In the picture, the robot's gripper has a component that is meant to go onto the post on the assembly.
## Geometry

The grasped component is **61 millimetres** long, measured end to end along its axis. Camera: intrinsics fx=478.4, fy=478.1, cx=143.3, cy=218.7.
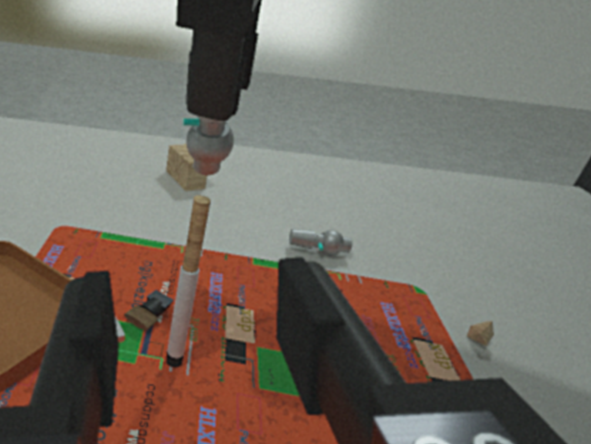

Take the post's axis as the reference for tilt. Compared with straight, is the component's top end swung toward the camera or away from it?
The top end is swung toward the camera.
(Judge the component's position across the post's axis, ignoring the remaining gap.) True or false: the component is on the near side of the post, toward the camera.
False
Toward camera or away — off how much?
7.6 mm away from the camera.
